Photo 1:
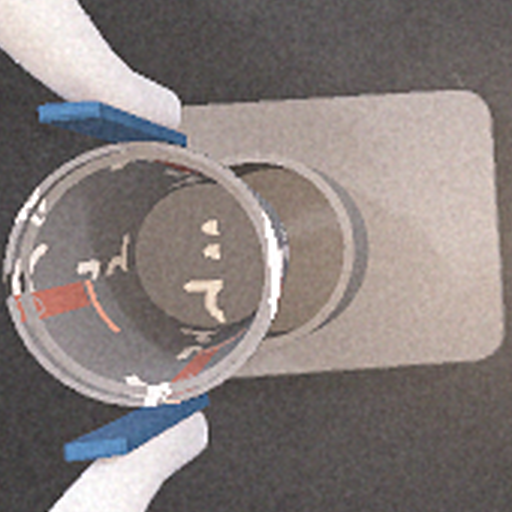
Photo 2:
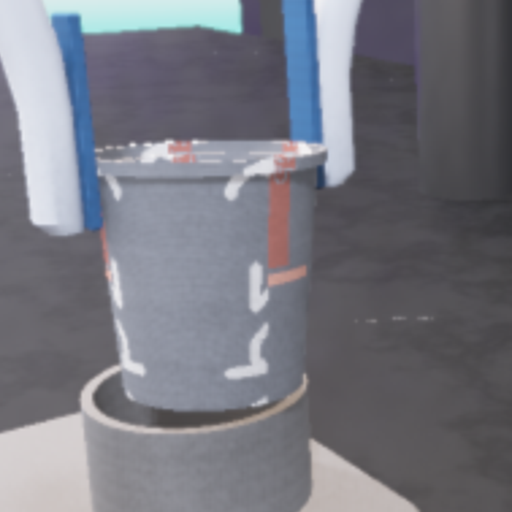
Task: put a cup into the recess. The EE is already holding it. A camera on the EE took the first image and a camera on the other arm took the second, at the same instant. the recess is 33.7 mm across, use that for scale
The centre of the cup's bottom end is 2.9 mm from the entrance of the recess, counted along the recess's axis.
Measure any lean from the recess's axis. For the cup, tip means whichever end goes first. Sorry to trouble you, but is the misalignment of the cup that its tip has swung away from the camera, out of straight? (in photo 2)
No

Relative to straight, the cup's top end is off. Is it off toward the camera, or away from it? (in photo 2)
away

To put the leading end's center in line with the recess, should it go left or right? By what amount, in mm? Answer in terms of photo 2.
3 mm left

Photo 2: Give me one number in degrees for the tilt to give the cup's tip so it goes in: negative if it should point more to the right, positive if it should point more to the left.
-2°

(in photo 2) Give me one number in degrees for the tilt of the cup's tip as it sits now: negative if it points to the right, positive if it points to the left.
+2°

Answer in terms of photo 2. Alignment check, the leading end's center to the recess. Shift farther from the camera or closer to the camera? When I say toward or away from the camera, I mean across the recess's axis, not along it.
farther

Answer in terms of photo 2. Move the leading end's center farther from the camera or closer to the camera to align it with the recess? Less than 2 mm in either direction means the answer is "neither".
farther
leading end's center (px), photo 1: (211, 254)
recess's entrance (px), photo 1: (255, 250)
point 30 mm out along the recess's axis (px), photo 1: (200, 252)
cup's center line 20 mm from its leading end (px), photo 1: (179, 263)
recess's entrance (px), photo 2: (195, 386)
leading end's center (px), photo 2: (214, 383)
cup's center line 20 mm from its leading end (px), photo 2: (209, 260)
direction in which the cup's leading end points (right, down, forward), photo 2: [0.02, 0.98, 0.17]
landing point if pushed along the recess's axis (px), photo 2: (215, 400)
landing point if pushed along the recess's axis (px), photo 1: (216, 254)
